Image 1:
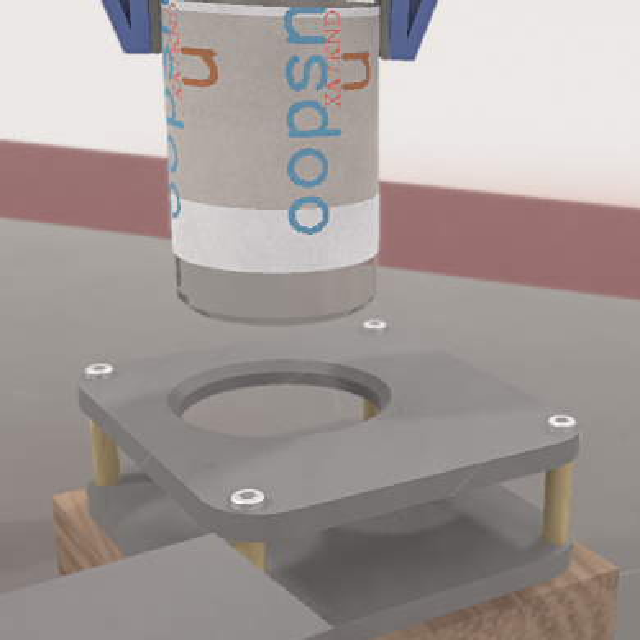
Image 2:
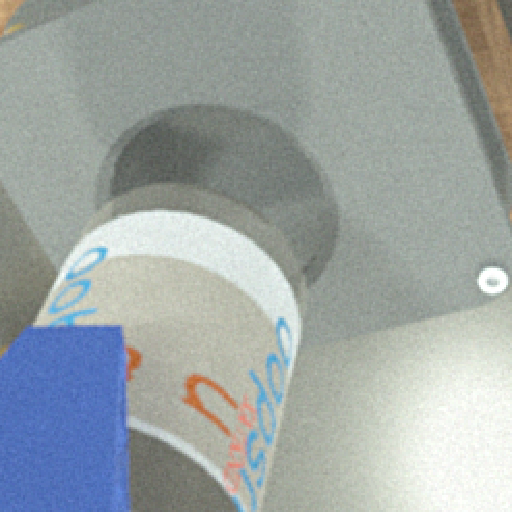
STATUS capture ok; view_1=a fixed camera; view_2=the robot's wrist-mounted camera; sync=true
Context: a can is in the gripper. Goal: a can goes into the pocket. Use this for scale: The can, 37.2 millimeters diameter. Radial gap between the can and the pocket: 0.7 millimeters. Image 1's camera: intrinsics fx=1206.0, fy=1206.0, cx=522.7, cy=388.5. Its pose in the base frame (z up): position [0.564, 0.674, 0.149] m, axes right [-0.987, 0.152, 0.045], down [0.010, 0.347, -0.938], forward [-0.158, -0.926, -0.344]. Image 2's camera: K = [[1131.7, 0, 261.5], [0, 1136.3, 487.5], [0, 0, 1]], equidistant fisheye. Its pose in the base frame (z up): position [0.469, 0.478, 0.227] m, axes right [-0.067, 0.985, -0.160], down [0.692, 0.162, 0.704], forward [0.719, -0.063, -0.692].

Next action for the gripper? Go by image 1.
It's lined up and straight, so slide it straight in.
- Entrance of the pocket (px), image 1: (281, 395)
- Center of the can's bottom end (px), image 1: (278, 299)
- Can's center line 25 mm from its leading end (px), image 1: (275, 166)
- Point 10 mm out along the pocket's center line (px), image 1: (279, 346)
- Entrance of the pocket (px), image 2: (214, 215)
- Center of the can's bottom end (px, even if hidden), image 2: (190, 279)
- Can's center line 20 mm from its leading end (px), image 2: (162, 358)
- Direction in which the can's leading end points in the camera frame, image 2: [0.16, -0.70, 0.69]
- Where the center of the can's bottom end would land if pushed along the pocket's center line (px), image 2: (214, 215)
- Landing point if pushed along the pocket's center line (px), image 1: (281, 395)

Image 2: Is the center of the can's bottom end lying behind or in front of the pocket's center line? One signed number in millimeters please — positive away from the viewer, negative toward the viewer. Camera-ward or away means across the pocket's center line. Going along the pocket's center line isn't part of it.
0
